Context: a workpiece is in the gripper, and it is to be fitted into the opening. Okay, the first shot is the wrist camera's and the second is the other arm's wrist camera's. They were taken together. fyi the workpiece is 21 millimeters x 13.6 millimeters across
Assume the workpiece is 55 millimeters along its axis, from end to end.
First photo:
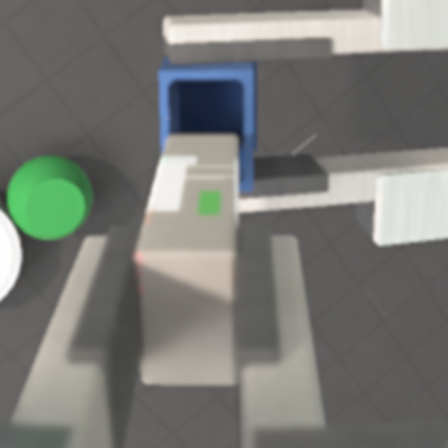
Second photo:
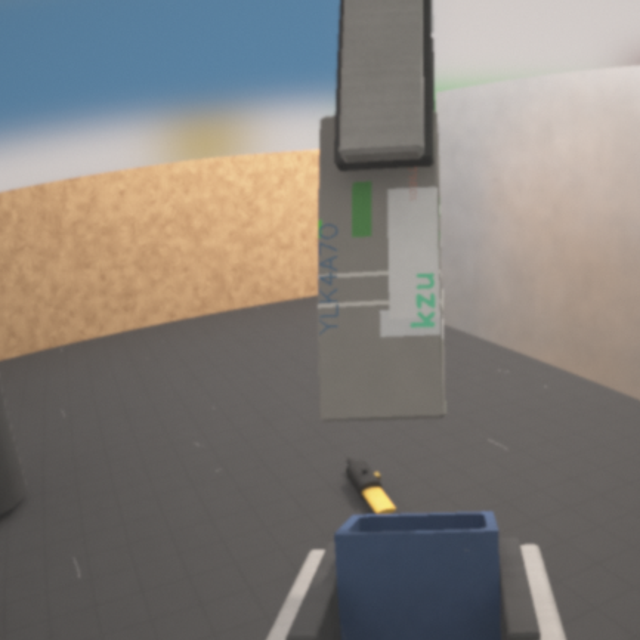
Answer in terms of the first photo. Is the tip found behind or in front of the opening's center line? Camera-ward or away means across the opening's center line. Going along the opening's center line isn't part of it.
Behind
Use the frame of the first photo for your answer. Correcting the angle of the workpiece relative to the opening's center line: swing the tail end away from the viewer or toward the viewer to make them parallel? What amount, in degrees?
0.0°
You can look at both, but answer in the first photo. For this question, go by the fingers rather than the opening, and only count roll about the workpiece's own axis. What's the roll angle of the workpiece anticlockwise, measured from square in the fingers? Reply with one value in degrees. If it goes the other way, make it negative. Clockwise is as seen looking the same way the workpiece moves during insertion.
-0.4
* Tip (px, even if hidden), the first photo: (203,185)
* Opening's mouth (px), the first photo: (206,132)
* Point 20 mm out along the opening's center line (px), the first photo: (202,162)
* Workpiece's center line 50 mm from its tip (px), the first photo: (189,305)
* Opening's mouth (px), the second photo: (419,522)
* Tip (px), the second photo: (385,419)
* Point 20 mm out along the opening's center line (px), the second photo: (415,409)
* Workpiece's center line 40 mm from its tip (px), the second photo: (381,200)
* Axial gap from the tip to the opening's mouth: 18 mm
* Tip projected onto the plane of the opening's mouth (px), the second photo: (389,522)
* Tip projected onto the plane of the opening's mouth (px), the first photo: (206,156)
